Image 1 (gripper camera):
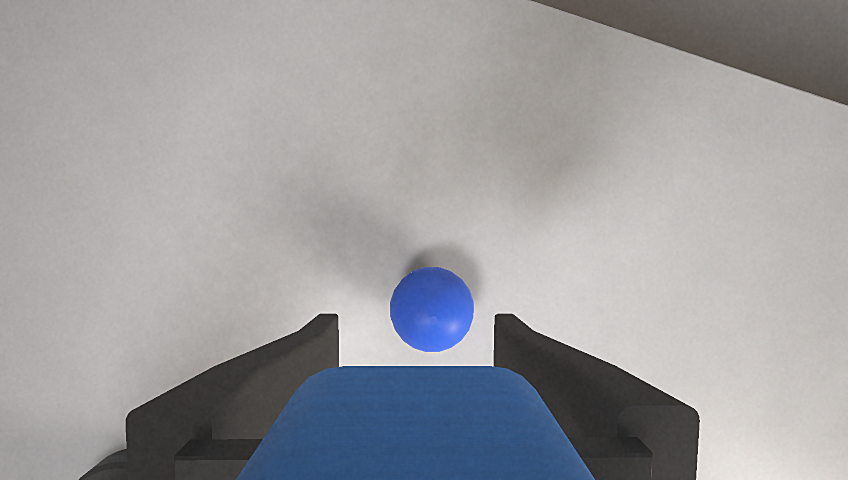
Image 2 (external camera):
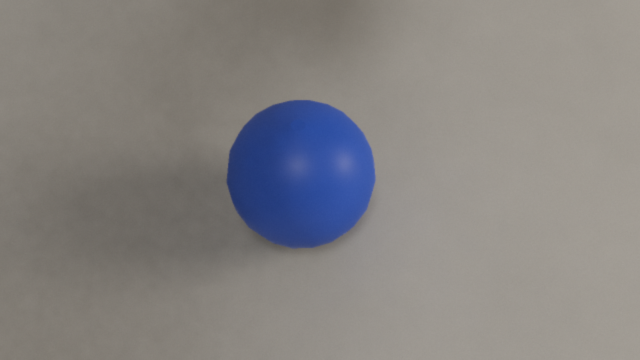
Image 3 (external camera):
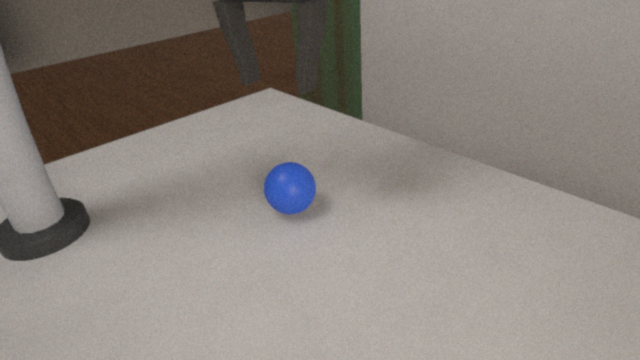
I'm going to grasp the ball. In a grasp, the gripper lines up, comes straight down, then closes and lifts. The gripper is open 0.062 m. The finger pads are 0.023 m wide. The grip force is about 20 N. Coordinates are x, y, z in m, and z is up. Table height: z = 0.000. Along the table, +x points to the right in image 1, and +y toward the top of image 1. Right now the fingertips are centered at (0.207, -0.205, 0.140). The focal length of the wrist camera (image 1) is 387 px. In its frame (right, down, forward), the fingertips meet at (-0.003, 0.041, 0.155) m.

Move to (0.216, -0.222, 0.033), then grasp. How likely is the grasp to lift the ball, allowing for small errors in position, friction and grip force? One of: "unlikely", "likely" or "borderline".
likely
